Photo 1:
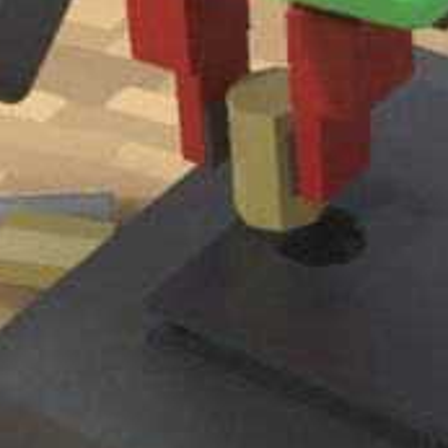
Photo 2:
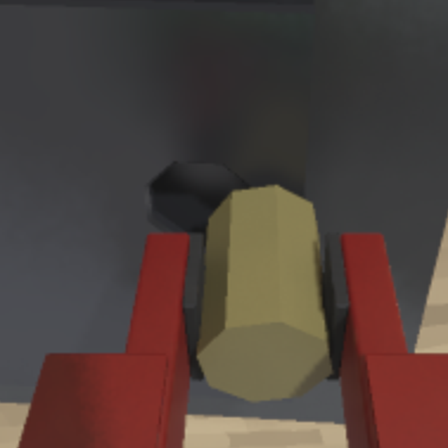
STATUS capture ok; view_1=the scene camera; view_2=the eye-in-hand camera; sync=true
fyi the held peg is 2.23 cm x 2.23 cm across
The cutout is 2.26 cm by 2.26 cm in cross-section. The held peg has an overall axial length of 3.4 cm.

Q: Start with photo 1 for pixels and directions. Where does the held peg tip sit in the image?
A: [282, 205]

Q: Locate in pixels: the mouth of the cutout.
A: [321, 235]

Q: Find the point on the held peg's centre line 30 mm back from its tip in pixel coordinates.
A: [275, 104]

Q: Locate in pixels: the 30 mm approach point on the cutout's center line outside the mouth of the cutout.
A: [322, 138]

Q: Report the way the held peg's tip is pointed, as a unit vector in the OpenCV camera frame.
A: [0.11, 0.76, 0.64]

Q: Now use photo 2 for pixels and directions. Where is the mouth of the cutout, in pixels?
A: [201, 207]

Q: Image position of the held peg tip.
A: [264, 226]

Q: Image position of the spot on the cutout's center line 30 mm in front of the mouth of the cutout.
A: [178, 319]

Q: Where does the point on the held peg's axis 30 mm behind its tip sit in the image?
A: [265, 345]

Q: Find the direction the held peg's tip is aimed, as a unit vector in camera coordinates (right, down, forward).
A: [0.00, -0.62, 0.79]

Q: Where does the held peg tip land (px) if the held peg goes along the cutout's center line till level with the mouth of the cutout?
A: [264, 218]

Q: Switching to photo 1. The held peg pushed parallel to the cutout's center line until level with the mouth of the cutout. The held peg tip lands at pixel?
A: [282, 213]

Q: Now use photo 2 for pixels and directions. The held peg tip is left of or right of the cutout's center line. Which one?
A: right

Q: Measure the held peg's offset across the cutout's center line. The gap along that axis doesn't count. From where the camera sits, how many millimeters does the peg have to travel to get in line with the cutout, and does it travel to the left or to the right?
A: 14 mm, to the left

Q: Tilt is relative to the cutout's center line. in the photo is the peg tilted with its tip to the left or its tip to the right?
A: left

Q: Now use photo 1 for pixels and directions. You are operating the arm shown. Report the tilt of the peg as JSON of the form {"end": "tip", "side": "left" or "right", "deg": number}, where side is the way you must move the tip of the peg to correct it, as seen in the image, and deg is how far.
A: {"end": "tip", "side": "left", "deg": 3.0}

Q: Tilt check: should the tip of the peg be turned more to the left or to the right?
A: left
